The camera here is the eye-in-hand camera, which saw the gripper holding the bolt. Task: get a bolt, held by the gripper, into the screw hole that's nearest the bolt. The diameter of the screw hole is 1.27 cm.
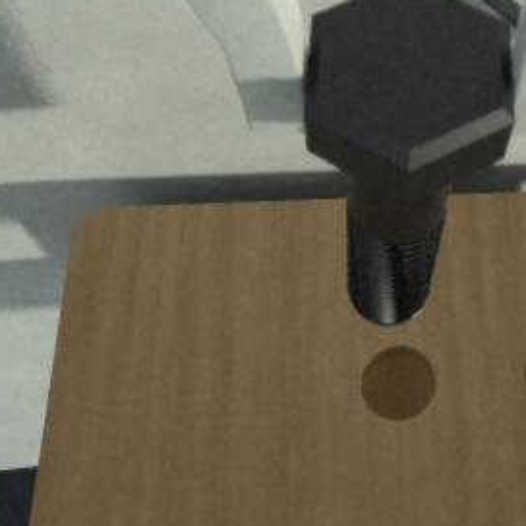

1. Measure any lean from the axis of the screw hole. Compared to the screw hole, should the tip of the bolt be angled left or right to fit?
Right.

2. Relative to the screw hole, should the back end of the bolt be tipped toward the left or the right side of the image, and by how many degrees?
Toward the left side, 3 degrees

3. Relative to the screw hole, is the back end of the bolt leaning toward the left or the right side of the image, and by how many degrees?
Toward the right side, 3 degrees

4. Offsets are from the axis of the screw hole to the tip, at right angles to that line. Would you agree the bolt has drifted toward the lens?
No

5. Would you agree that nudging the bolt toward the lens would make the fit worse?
No

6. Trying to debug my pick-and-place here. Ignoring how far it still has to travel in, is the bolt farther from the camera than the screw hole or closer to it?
Farther

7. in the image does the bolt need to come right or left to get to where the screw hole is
right

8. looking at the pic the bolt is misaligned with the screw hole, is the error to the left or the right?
to the left
